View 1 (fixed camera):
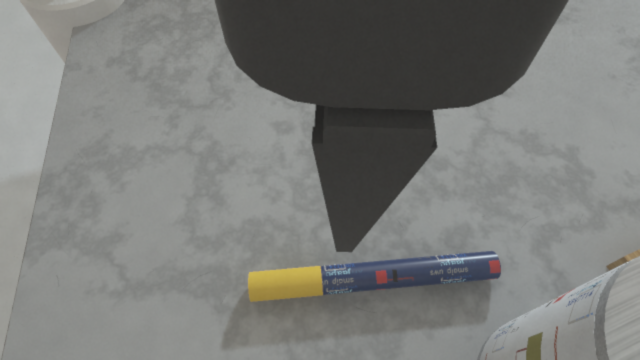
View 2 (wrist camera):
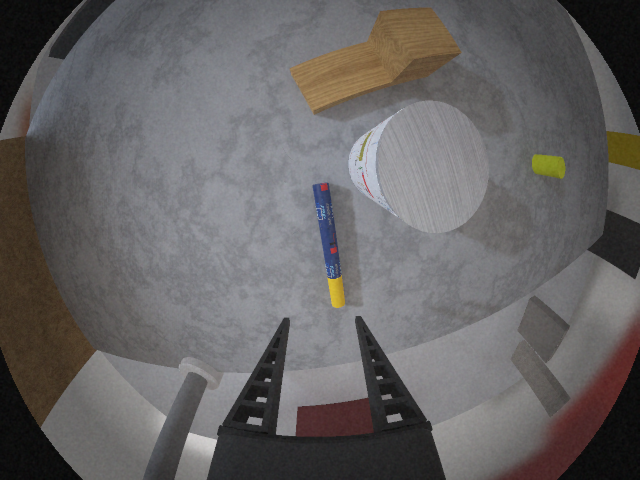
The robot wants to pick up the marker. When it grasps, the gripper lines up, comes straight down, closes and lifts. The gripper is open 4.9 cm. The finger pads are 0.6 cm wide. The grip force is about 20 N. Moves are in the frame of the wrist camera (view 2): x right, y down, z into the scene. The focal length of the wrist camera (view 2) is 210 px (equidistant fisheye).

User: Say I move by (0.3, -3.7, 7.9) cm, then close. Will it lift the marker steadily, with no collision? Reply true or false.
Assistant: true

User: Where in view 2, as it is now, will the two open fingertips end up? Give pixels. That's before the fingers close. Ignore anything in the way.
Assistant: (301, 261) and (346, 260)

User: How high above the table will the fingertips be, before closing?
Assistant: 0.5 cm

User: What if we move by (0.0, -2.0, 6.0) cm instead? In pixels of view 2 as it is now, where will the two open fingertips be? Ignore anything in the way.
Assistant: (297, 280) and (346, 279)

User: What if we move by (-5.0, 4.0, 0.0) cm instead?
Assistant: (234, 357) and (290, 362)

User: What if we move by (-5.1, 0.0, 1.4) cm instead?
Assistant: (233, 310) and (289, 312)

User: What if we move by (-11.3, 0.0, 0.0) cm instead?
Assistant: (168, 306) and (212, 312)
